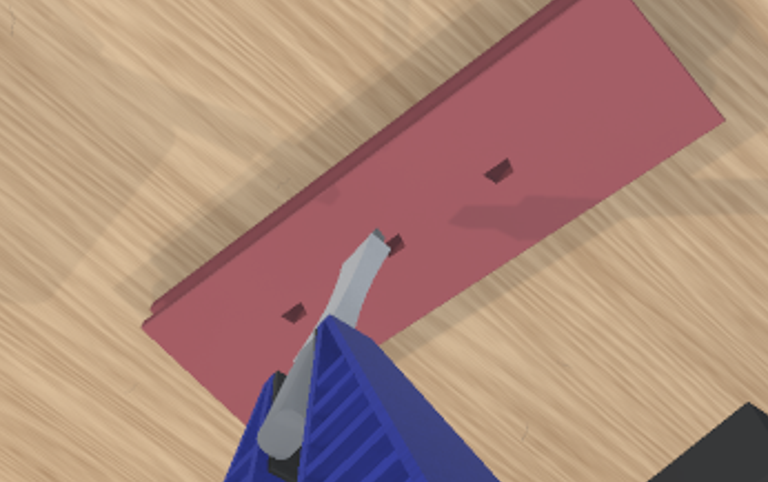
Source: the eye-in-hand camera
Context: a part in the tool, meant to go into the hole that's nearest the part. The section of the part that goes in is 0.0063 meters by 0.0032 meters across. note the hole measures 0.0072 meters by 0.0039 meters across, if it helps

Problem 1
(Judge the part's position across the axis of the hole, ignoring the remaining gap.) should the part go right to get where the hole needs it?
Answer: yes

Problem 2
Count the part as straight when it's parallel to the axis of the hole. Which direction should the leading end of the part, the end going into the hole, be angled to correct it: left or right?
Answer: left

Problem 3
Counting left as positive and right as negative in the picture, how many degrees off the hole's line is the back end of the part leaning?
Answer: 9.9°

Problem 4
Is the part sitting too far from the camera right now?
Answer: No

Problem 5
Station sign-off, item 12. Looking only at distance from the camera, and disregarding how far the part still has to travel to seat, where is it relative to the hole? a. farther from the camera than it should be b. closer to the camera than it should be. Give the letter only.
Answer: b

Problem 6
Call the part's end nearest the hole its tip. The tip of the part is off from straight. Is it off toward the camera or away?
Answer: away

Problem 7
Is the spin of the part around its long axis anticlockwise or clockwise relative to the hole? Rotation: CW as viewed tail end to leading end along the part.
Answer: anticlockwise

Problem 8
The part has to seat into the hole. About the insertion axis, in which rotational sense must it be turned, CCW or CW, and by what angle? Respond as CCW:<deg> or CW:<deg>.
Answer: CW:12.3
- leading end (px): (374, 239)
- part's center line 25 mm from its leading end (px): (349, 294)
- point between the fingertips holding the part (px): (317, 362)
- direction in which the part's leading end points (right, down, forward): [0.27, -0.29, 0.92]
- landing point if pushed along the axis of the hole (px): (376, 214)
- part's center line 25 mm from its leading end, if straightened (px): (369, 304)
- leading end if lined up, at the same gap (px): (391, 273)
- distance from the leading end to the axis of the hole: 9.8 mm
